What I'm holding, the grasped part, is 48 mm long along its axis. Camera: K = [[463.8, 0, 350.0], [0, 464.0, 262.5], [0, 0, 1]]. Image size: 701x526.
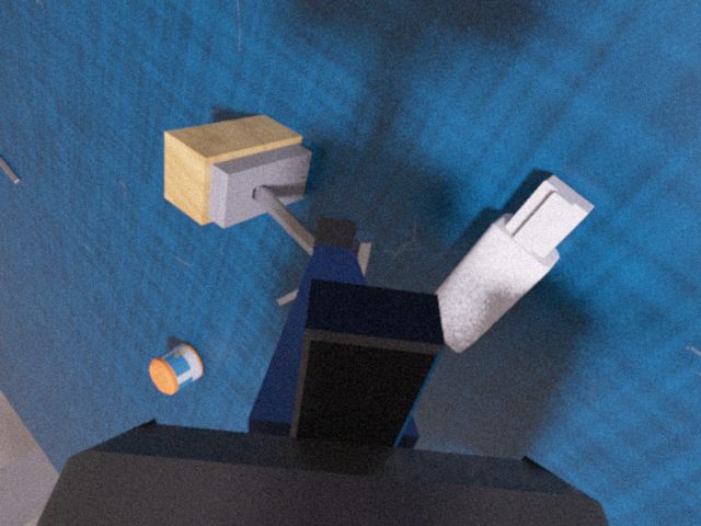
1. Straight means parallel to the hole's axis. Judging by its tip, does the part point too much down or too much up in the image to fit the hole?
up
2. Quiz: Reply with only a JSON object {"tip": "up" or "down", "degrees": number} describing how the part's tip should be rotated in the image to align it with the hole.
{"tip": "down", "degrees": 8}
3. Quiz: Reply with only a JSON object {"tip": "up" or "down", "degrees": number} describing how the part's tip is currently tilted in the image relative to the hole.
{"tip": "up", "degrees": 8}
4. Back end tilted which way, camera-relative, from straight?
Toward the camera.
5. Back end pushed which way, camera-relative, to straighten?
Away from the camera.
